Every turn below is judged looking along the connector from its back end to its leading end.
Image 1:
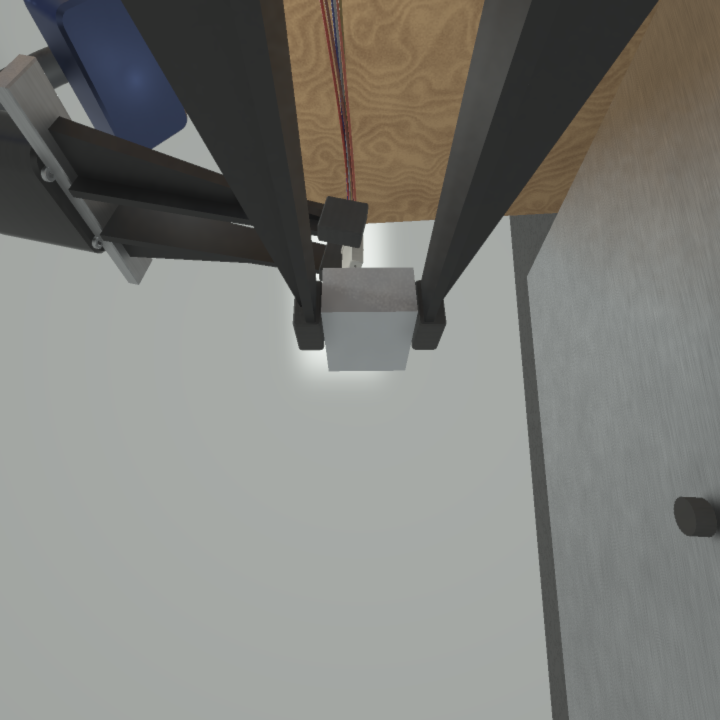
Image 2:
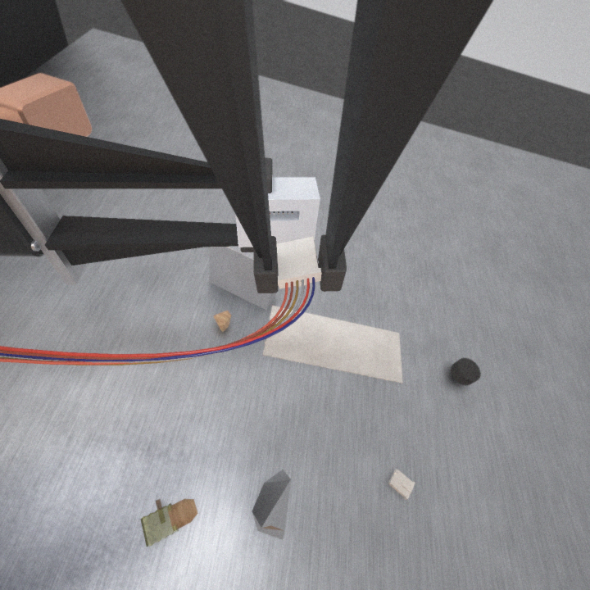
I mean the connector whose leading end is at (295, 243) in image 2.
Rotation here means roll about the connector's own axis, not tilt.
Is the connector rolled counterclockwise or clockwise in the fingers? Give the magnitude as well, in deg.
Counterclockwise, 12°
